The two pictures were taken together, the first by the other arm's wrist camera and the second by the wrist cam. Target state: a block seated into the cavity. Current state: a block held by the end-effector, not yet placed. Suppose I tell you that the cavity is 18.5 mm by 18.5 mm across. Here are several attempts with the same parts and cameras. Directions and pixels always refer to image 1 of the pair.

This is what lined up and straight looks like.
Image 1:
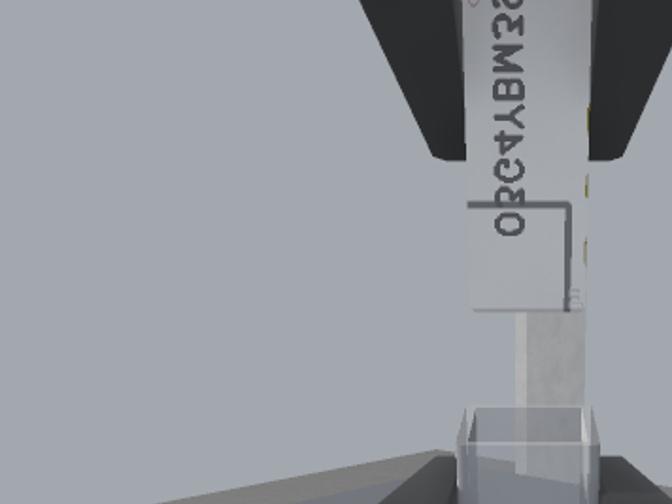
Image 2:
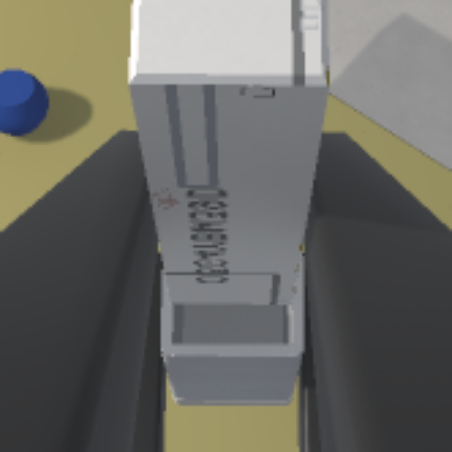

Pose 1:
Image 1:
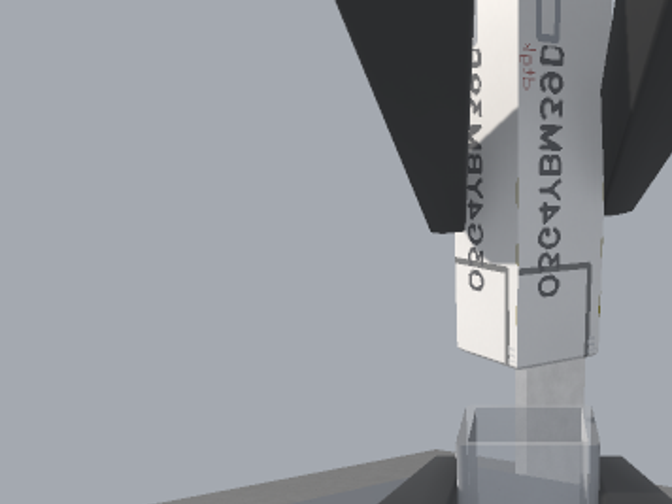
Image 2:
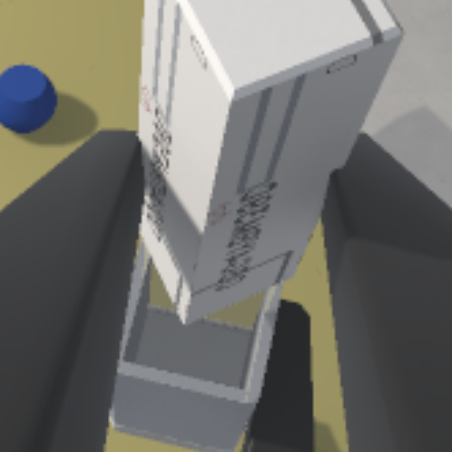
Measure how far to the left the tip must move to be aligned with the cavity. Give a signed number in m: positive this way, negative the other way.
-0.0002
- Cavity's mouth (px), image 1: [528, 423]
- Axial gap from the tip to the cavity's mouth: 0.0103 m
